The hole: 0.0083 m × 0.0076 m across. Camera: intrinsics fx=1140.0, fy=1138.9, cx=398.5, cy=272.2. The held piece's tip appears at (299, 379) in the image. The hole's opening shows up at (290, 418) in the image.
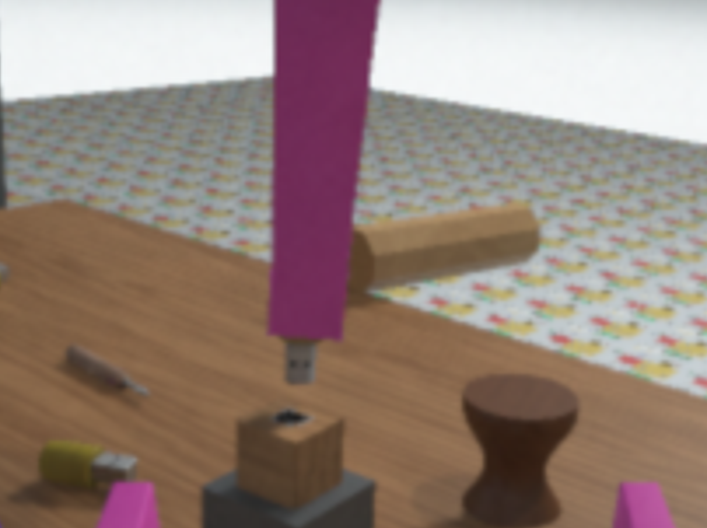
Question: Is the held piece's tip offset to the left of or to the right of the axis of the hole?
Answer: Right
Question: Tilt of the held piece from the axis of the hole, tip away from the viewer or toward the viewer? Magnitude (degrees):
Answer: Can't tell exactly from this view: probably between 8.0 degrees toward and 21.0 degrees away. I'd look again from closer, or from another side.
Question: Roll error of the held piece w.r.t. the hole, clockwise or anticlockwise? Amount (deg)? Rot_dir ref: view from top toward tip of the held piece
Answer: Unclear from this view: probably between 7.0 degrees anticlockwise and 61.0 degrees anticlockwise. A closer look or another angle would help.
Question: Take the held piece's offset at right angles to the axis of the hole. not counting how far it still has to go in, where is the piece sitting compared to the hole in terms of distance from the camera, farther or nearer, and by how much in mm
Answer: farther, 7 mm
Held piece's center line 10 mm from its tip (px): (301, 343)
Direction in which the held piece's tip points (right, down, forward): [-0.06, 0.96, 0.27]
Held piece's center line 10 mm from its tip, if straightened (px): (300, 344)
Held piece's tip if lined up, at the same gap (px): (291, 390)
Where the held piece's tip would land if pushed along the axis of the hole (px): (298, 407)
